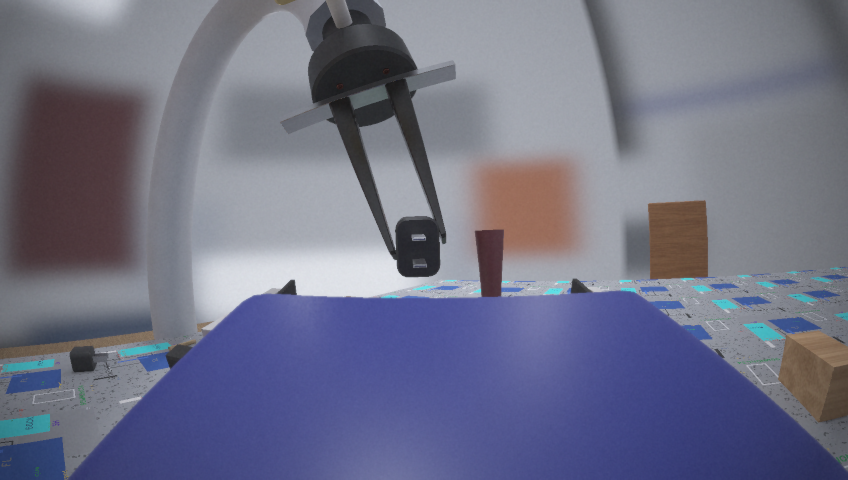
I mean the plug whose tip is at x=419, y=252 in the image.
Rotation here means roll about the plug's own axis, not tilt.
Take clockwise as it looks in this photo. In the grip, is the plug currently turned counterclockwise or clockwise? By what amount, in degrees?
clockwise, 16°
